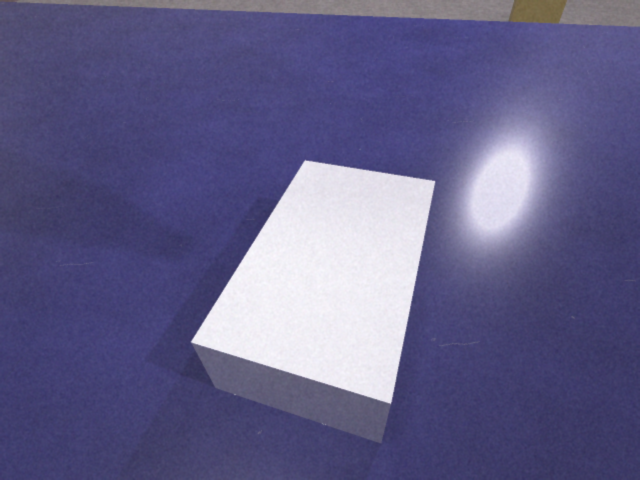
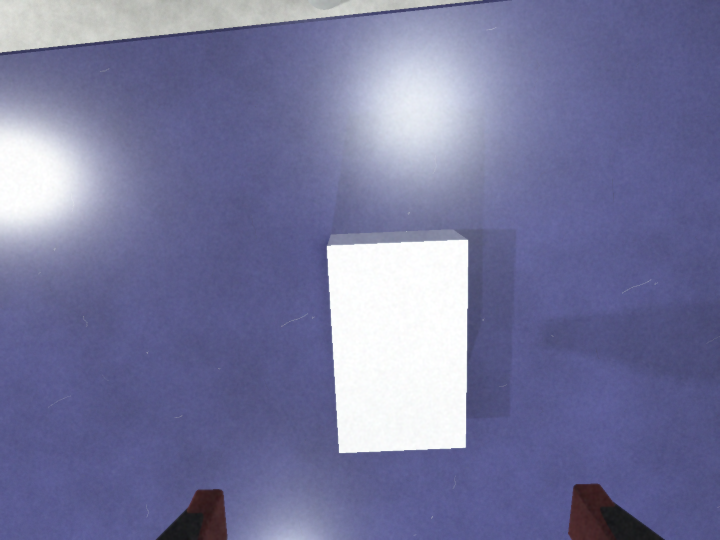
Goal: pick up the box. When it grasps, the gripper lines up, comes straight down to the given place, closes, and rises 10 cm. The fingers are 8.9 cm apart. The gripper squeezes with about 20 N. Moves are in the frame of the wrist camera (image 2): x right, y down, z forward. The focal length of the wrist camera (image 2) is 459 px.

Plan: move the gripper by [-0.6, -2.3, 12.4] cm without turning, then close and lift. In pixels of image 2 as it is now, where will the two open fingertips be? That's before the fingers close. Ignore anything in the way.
[282, 346] and [450, 343]

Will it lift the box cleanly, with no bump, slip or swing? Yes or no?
No

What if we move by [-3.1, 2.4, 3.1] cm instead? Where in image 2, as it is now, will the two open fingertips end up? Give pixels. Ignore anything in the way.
[157, 539] and [430, 534]
